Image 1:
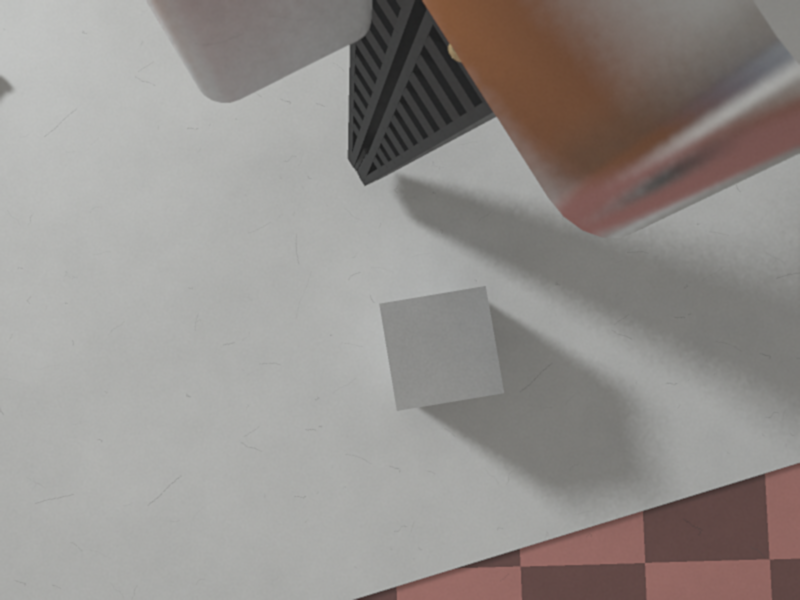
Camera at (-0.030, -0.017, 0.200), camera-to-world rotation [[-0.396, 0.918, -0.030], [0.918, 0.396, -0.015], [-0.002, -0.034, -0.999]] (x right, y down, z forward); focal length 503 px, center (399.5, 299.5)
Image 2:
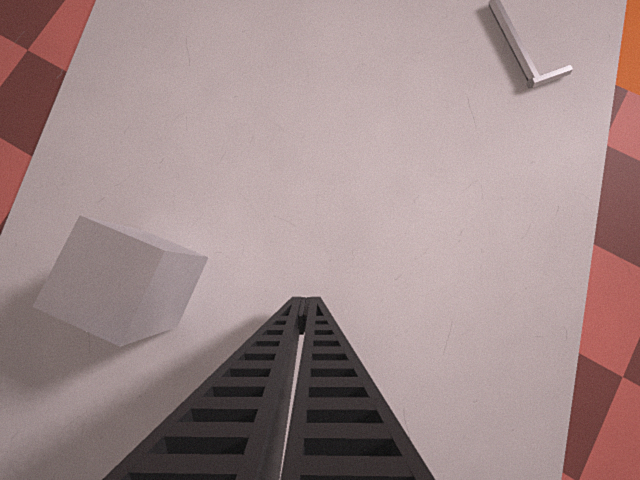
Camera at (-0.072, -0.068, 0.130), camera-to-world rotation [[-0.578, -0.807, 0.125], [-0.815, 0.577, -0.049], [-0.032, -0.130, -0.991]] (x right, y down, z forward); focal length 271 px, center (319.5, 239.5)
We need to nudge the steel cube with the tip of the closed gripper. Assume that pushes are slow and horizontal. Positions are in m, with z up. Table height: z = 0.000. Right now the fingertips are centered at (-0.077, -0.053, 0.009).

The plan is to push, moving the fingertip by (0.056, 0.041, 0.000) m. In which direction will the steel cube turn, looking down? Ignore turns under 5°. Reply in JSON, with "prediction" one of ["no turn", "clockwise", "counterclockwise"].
{"prediction": "counterclockwise"}
